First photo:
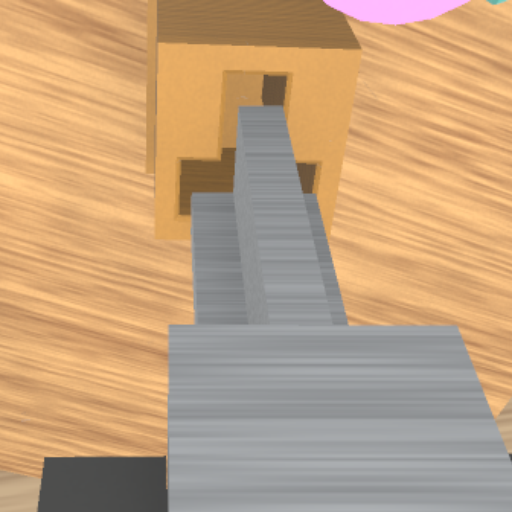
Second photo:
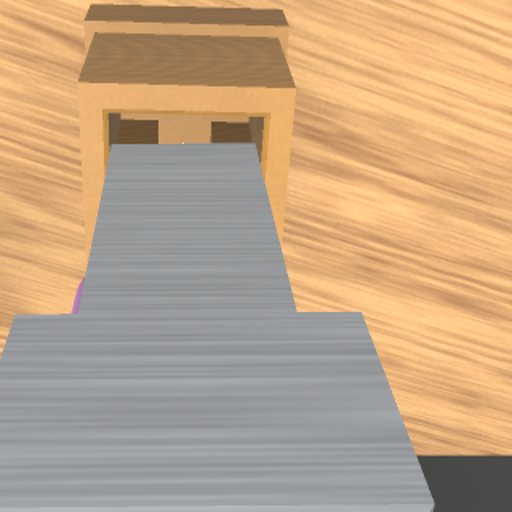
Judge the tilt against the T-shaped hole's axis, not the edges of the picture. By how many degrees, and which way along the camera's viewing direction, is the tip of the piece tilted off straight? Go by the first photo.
2° toward the camera
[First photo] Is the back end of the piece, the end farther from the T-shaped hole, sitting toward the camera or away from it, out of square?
Away from it
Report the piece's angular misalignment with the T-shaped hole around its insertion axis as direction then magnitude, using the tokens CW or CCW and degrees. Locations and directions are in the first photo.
CCW 2
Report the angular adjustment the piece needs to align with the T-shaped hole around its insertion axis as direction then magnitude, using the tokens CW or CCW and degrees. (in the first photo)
CW 2
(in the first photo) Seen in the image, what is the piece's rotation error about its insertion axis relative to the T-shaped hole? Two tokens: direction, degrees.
anticlockwise 2
